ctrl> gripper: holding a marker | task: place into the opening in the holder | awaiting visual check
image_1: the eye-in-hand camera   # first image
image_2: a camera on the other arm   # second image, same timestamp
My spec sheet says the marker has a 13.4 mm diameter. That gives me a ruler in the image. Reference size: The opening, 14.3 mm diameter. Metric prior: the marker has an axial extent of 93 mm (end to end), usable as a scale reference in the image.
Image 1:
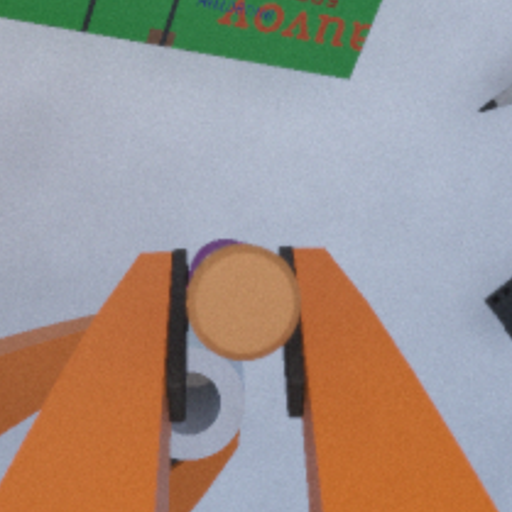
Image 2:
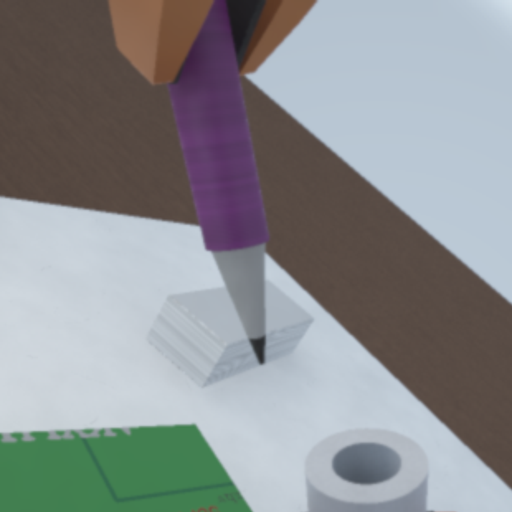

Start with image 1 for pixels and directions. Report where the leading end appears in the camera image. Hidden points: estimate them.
(220,269)
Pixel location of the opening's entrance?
(189,403)
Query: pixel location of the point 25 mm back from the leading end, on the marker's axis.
(224,274)
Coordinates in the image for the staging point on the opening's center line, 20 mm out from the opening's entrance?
(185,437)
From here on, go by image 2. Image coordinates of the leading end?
(262,363)
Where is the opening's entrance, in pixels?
(366,462)
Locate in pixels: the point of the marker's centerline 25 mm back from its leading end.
(239,253)
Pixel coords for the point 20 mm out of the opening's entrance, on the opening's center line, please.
(365,376)
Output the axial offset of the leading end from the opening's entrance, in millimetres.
10.8 mm
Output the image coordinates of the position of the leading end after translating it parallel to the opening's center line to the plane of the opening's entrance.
(266,404)
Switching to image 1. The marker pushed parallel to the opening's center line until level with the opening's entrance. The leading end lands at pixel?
(220,259)
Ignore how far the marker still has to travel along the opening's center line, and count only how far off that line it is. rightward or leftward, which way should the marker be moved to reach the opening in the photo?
leftward
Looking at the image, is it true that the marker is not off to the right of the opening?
No
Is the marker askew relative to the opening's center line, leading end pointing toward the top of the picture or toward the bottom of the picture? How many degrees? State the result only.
down, 9 degrees
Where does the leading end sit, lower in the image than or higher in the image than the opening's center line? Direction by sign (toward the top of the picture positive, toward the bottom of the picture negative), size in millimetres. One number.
32.3
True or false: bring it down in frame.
True
